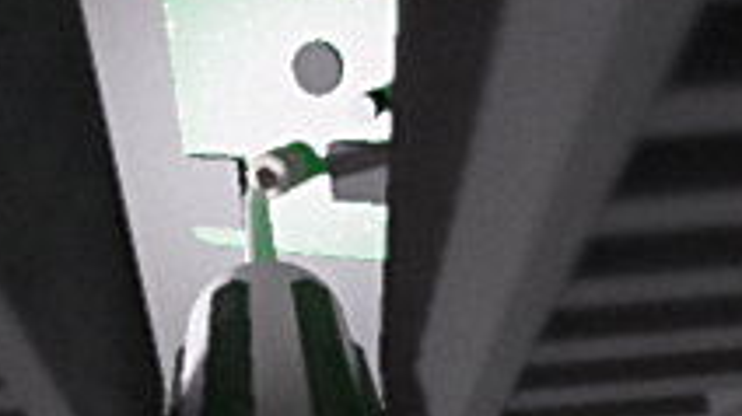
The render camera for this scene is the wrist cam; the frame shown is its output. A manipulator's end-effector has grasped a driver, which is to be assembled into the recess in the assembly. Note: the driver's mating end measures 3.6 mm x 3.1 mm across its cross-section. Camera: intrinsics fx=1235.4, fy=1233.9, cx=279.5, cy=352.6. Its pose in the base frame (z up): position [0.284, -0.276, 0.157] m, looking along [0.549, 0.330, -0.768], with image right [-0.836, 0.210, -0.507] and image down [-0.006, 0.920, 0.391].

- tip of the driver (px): [256, 197]
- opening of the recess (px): [266, 178]
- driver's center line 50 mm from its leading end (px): [264, 291]
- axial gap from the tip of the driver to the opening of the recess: 3.3 mm
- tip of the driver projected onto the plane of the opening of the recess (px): [268, 191]
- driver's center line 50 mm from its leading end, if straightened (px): [19, 331]

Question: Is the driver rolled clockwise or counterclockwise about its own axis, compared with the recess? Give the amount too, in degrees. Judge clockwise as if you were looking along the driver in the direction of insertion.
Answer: Hard to tell from this view: somewhere between 8 degrees counterclockwise and 48 degrees counterclockwise. A closer look or another angle would help.

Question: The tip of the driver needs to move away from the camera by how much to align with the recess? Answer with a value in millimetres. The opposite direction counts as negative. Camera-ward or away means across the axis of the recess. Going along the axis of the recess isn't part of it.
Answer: -0.8

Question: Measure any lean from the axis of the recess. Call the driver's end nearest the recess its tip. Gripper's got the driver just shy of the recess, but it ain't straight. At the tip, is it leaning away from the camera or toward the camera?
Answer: Away

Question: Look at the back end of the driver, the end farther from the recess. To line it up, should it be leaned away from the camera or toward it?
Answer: Away

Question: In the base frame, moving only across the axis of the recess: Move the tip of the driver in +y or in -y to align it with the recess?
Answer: -y

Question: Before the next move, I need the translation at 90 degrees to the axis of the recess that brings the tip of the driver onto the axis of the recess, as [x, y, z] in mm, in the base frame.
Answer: [-0.2, -1.9, 0.0]

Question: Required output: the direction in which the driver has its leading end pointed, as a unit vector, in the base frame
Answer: [0.55, 0.02, -0.83]
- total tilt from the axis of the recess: 34 degrees
